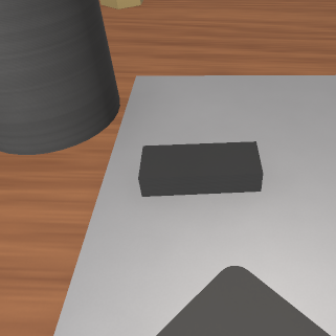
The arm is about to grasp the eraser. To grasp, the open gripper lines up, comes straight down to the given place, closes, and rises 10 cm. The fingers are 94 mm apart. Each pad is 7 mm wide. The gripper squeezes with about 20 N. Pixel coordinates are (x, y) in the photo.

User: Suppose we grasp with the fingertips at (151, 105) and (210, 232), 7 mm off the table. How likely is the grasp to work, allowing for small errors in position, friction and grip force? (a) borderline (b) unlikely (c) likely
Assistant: c
